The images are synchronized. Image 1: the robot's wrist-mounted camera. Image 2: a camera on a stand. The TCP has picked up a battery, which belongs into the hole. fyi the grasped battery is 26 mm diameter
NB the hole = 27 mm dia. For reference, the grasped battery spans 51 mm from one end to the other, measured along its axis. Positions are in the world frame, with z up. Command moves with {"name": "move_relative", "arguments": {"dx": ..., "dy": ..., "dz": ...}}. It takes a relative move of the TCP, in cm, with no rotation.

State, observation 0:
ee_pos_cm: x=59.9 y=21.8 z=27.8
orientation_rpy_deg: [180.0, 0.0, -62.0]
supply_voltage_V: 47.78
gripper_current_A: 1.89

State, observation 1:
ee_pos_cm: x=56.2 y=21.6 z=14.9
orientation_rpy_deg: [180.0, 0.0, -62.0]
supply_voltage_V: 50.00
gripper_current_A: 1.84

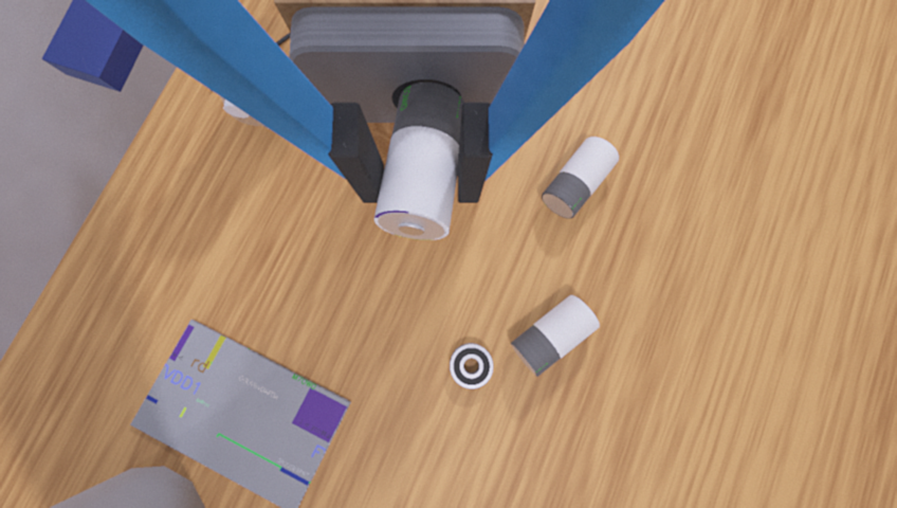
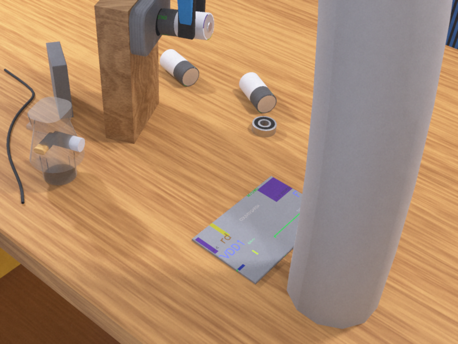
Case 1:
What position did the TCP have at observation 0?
x=59.9 y=21.8 z=27.8

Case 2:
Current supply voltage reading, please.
50.00 V
